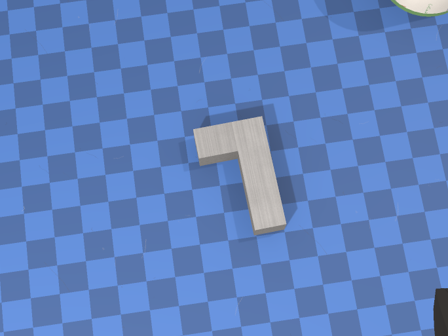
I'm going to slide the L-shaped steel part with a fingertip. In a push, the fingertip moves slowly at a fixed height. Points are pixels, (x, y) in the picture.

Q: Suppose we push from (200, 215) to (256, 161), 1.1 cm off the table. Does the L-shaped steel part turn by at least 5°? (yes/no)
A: yes
